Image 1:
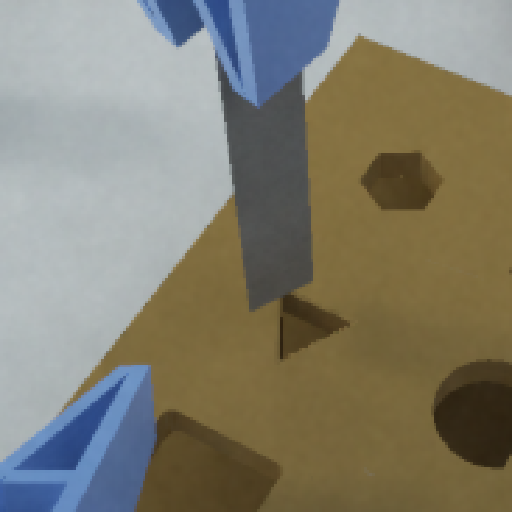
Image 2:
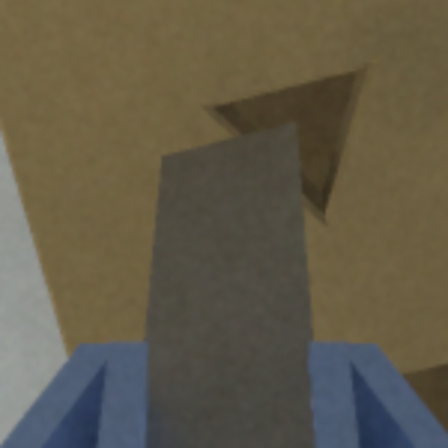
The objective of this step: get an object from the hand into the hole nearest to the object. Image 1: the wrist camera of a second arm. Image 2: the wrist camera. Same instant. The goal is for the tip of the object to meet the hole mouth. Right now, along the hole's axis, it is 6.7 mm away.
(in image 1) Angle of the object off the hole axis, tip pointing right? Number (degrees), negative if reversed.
0
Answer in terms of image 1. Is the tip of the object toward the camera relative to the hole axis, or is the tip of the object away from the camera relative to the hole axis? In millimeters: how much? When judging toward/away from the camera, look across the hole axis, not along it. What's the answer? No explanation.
away, 2.8 mm
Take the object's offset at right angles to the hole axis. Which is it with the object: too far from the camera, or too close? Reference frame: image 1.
Too far from the camera, 2.8 mm.
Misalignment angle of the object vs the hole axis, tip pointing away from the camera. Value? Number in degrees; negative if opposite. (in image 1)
0
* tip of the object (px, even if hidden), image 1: [272, 283]
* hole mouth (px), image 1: [304, 322]
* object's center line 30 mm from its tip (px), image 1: [258, 145]
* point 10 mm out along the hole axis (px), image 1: [301, 284]
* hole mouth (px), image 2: [301, 131]
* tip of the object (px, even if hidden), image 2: [239, 174]
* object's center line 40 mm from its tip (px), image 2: [239, 371]
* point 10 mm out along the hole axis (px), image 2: [305, 169]
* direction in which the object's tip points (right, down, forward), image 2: [0.00, -0.23, 0.97]
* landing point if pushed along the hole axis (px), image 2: [238, 148]
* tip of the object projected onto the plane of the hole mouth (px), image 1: [274, 308]
